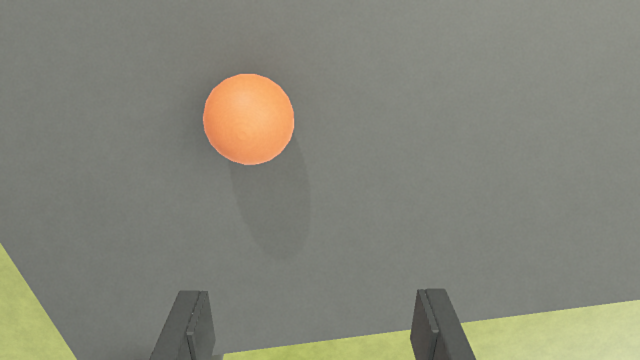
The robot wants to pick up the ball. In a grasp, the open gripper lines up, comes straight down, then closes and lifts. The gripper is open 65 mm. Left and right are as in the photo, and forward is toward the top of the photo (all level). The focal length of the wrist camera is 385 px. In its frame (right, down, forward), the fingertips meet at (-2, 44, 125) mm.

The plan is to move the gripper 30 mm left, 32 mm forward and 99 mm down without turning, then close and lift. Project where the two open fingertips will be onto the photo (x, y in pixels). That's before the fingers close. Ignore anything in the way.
(191, 123) and (317, 123)

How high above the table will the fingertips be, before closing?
23 mm

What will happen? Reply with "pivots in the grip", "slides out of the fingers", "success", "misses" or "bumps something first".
success

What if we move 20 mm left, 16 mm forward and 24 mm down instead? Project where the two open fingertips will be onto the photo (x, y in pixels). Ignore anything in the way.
(166, 232) and (347, 231)

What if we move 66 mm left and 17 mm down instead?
(38, 282) and (220, 281)
